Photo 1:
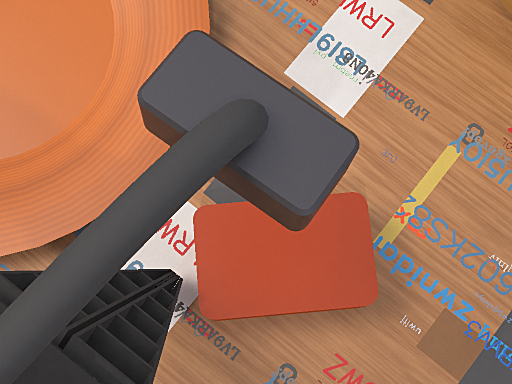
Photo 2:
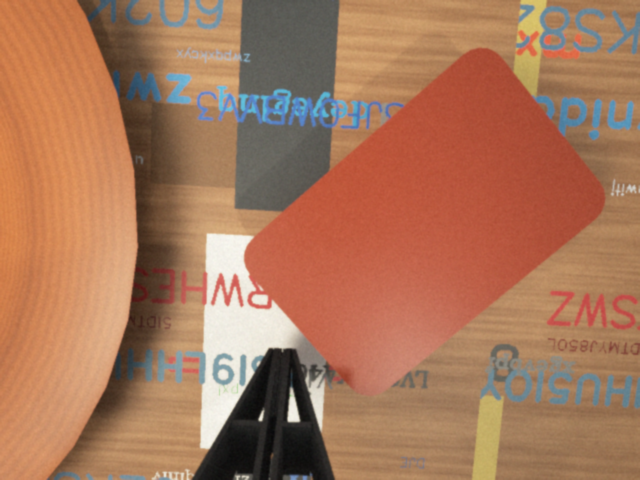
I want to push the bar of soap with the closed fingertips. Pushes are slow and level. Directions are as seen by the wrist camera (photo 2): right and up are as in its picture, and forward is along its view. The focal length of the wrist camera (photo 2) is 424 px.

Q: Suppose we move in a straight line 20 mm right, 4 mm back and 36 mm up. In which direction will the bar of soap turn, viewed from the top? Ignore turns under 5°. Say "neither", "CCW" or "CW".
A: CW

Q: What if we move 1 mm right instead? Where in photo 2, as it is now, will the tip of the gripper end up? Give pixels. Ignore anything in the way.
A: (287, 366)
